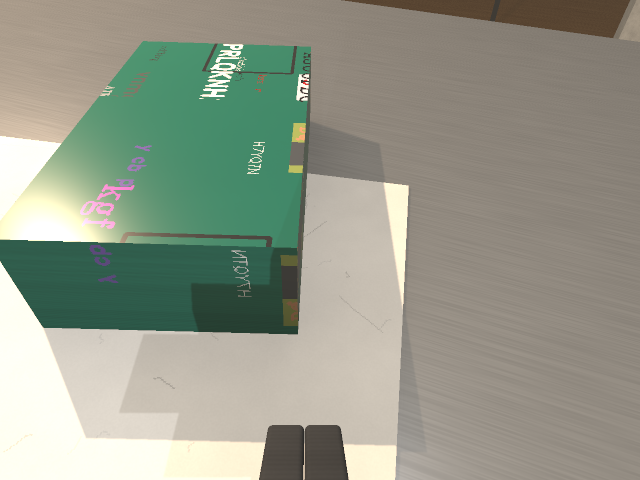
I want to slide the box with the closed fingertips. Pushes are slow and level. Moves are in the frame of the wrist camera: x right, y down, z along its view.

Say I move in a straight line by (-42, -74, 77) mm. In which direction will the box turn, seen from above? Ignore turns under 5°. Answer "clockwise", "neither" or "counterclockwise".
neither
